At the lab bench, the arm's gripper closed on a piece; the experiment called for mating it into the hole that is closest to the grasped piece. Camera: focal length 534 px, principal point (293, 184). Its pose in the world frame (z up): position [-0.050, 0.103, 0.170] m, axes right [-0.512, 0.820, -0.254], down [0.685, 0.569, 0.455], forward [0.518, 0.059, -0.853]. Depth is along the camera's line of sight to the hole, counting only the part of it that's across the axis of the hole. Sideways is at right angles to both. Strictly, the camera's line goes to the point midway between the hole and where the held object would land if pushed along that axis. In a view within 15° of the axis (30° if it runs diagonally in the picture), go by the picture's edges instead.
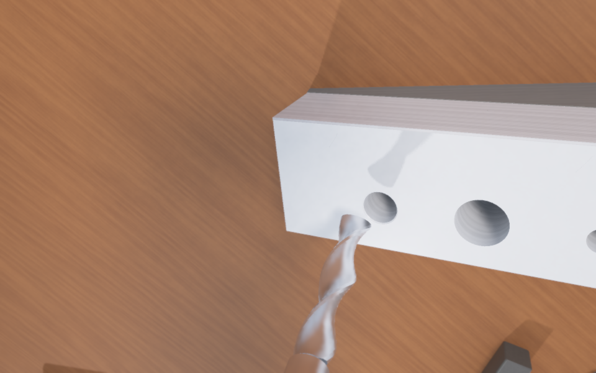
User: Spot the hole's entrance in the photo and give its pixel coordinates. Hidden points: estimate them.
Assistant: (379, 208)
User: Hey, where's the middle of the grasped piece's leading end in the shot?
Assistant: (356, 221)
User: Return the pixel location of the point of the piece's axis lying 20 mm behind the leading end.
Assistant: (338, 276)
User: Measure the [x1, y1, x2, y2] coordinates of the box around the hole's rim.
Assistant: [363, 192, 396, 223]
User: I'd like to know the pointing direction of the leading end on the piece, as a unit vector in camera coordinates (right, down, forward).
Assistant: [0.29, -0.53, 0.80]
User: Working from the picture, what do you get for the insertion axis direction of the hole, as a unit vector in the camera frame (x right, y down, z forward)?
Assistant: [0.45, -0.44, 0.78]
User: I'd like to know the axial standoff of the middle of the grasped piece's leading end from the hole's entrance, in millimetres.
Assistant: 8
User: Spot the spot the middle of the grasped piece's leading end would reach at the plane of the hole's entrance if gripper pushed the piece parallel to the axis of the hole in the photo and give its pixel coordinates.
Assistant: (367, 205)
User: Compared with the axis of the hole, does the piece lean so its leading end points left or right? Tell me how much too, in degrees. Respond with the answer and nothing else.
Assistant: 11 degrees left
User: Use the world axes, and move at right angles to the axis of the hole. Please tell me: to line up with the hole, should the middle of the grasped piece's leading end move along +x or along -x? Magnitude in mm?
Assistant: 2 mm -x
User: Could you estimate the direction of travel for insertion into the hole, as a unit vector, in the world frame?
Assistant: [-0.13, 0.17, -0.98]
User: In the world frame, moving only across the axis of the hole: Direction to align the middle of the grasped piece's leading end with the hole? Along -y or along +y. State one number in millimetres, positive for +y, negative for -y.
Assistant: 3
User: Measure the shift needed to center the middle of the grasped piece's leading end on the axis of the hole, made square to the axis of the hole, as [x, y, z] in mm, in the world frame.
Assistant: [-1.7, 2.5, 0.7]
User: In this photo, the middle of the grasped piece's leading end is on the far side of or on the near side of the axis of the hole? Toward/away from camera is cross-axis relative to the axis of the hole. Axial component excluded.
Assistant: far side
